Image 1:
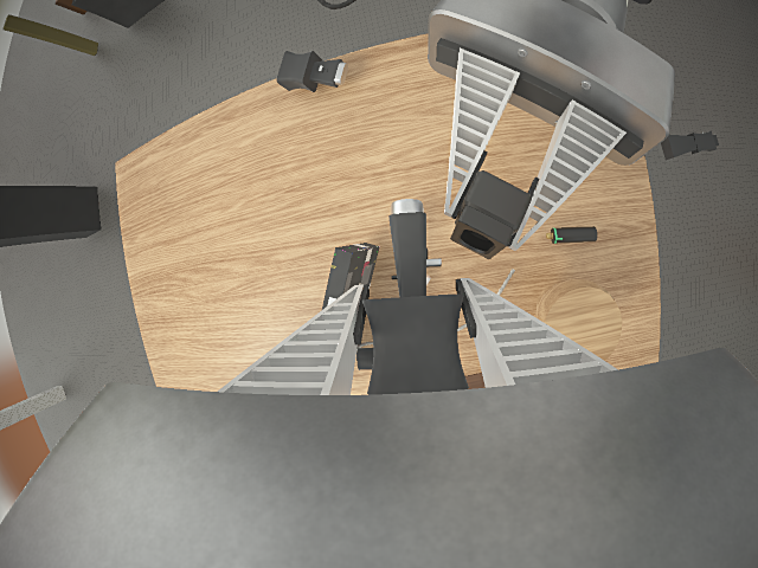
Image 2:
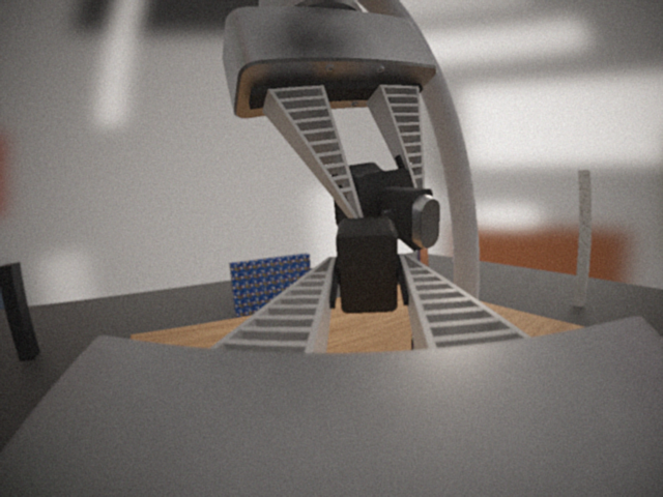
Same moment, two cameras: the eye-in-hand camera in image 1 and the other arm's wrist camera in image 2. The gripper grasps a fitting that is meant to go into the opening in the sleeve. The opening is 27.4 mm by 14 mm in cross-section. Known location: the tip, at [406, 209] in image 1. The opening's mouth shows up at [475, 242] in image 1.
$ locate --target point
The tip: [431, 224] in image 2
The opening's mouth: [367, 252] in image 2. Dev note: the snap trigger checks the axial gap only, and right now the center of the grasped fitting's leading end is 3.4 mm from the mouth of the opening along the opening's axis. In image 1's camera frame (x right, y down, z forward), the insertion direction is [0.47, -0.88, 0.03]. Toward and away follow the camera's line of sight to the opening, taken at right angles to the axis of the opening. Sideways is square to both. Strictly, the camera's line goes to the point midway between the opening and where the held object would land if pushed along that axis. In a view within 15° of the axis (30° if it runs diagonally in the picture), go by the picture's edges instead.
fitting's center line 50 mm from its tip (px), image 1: [415, 334]
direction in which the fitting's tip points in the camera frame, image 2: [0.44, 0.34, -0.83]
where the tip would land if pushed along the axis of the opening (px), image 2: [432, 226]
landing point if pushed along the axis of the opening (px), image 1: [410, 202]
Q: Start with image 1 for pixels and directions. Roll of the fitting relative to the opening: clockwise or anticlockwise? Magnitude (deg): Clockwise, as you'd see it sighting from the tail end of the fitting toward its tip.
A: 0°
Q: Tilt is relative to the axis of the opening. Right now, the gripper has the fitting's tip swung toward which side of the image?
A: Left
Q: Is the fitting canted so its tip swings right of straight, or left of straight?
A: Left
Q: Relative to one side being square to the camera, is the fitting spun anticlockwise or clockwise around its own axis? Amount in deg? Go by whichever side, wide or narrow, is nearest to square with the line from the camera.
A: 0°
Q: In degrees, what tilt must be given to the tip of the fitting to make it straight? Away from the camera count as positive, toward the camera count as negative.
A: -3°
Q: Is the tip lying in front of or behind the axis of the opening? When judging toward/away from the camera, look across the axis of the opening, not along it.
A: in front
